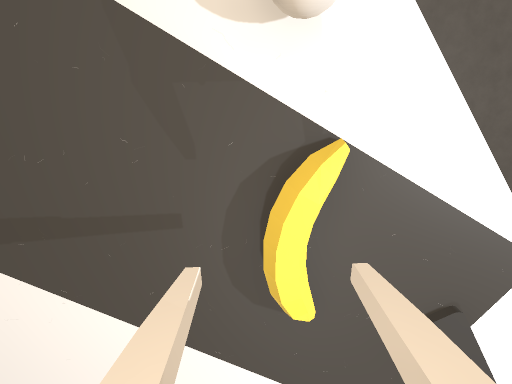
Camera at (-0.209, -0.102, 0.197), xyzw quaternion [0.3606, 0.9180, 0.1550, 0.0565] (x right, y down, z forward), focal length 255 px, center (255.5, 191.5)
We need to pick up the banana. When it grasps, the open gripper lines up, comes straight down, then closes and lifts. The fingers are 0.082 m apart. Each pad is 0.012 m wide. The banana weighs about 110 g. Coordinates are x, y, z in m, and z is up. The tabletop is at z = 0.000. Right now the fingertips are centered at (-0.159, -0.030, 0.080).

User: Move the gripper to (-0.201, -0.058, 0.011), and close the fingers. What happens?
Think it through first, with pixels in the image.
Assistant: Open fingertips: (230, 158) and (341, 156)
Their height above the table: 0.011 m
Way in: a finger hits the banana at (344, 160).
Answer: A finger hits the banana on the way in.

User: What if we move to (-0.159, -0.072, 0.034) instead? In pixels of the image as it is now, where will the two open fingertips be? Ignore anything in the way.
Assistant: (168, 193) and (290, 190)

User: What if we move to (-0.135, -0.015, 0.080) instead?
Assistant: (192, 313) and (334, 310)

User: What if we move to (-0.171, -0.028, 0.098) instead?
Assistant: (215, 285) and (389, 281)

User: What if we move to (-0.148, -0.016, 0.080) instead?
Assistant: (206, 300) and (350, 297)
